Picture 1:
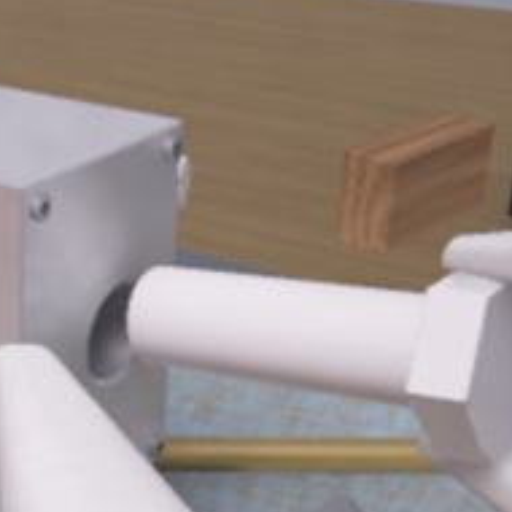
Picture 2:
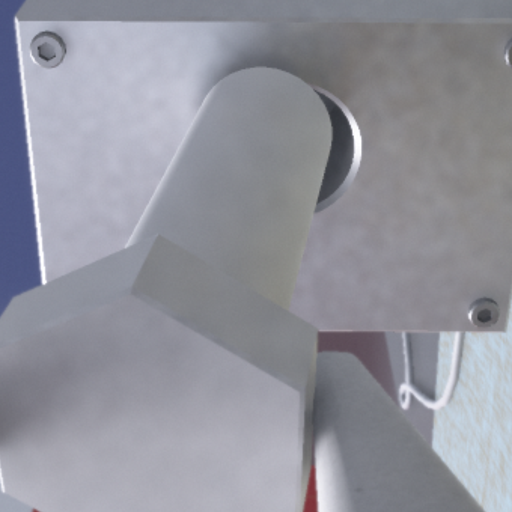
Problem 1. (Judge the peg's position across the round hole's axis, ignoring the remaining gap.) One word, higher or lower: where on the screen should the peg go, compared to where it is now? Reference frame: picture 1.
lower
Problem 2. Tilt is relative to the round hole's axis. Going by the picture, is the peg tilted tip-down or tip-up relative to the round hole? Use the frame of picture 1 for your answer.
tip-down
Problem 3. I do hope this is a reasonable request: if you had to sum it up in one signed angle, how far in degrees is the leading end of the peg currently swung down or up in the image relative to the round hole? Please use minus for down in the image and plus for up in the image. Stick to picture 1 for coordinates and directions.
-7°
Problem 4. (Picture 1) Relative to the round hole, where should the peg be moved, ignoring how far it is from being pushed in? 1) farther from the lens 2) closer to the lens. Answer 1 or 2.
2
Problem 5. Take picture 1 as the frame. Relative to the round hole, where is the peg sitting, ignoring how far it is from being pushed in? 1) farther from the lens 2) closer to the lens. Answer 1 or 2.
1
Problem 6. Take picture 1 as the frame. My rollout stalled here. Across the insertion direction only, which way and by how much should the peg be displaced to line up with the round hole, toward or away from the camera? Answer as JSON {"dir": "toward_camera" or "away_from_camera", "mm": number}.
{"dir": "toward_camera", "mm": 3.5}
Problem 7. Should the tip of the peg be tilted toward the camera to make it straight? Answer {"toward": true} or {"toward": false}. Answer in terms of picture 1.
{"toward": true}
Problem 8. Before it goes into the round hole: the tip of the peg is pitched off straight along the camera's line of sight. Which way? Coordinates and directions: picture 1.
Away from the lens
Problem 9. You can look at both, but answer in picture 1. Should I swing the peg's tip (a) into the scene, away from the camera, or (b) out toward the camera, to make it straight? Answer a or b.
b
